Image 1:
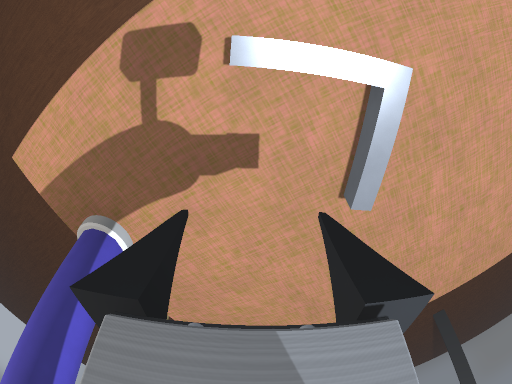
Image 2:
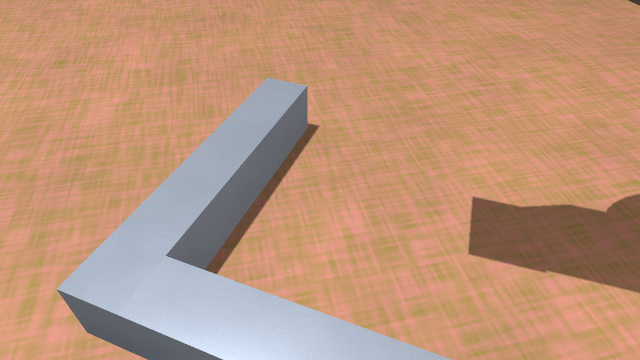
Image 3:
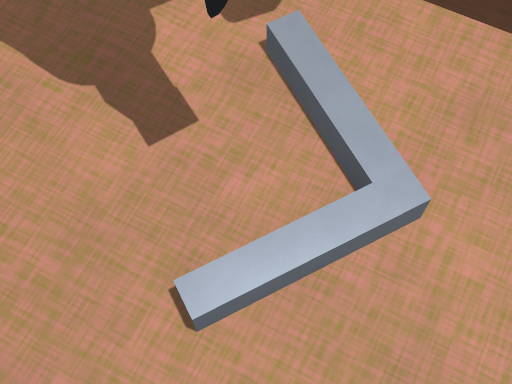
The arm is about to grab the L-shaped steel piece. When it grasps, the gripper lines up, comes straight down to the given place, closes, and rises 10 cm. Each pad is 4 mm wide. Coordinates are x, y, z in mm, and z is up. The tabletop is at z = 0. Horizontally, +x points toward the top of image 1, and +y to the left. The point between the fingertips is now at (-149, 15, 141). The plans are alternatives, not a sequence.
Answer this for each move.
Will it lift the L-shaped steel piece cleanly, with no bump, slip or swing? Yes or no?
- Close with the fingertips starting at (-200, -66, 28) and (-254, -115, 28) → No
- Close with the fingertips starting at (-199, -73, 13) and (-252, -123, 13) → No
